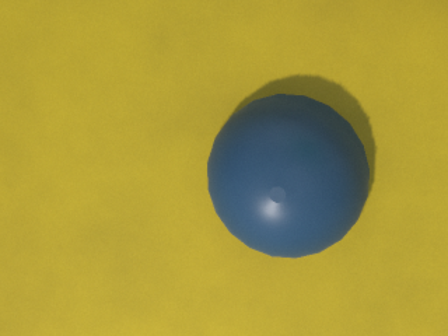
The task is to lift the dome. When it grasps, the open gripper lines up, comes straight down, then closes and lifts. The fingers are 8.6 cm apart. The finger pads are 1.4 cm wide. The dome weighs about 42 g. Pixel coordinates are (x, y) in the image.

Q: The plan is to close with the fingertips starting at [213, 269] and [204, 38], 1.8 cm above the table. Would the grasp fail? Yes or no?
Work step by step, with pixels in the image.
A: Way in: clear.
The fingers overlap it by 0.7 cm from their tips.
They meet a corner or a slope.
That's too steep for friction to hold.
Answer: Yes
